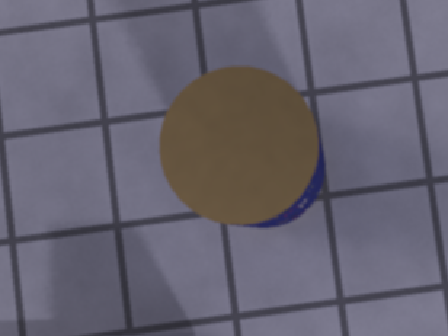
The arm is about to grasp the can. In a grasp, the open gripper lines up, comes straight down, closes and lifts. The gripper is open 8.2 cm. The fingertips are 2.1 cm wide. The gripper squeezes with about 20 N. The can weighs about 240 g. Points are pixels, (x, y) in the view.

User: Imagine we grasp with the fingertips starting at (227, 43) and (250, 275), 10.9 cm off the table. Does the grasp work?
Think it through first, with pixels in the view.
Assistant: Way in: clear.
The fingers overlap it by 2.5 cm from their tips.
Width at the pads: 5.2 cm
Once gripped, the pads press on it head-on.
Weight: about 240 g
Center of mass: (253, 157), 0.2 cm horizontally from the middle of where it's gripped
The pads can hold that.
Answer: Yes.
